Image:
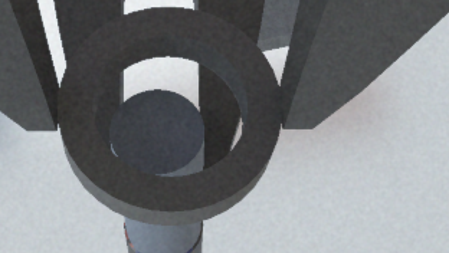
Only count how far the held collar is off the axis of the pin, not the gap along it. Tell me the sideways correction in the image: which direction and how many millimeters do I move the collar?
Left, 2.3 mm
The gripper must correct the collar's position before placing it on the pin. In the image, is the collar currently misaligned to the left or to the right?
To the right
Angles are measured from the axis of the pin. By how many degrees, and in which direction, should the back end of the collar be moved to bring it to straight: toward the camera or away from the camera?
4°, away from the camera
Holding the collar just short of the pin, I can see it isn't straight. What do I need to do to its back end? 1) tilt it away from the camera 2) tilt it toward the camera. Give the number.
1
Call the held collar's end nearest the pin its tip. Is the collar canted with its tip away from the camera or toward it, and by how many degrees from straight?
Tip away from the camera, 4°
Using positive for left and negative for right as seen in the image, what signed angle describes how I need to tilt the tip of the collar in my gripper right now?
-3°
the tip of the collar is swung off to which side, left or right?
left
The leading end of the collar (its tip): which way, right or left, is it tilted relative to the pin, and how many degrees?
Left, 3°
